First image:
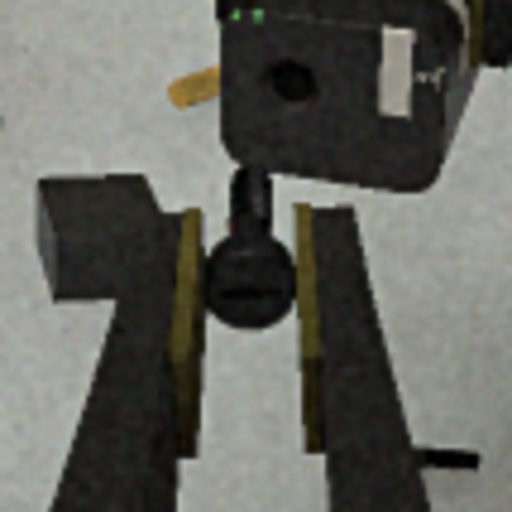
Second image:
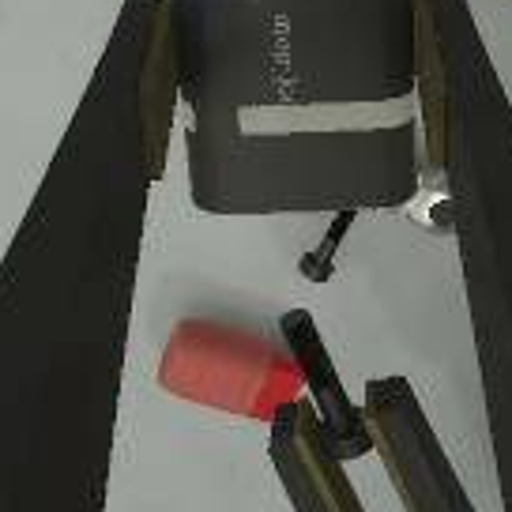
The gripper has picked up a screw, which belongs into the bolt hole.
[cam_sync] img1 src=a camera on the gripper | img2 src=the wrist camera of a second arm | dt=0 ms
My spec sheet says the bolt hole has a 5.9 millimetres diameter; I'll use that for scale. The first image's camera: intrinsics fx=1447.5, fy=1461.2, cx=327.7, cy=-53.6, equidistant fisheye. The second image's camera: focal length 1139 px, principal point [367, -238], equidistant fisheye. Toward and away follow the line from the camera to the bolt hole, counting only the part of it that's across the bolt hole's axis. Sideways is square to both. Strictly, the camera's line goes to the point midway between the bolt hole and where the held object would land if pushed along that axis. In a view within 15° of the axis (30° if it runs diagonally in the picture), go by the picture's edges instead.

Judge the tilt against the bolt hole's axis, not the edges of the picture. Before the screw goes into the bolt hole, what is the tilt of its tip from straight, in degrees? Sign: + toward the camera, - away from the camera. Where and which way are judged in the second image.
-6°
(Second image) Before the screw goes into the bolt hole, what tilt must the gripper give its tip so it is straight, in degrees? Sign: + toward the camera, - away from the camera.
+6°
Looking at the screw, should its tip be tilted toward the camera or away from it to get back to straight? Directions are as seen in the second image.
toward
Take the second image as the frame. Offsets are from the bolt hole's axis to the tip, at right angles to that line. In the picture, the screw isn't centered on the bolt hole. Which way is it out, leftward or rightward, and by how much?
Rightward, 2.4 mm
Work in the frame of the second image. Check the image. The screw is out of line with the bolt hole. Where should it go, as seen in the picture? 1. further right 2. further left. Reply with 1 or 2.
2
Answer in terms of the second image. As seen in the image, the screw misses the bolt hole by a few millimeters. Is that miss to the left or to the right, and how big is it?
To the right, 2.4 mm
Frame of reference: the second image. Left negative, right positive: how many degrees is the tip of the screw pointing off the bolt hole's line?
-17°
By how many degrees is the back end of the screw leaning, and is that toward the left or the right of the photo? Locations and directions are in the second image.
17°, toward the right.
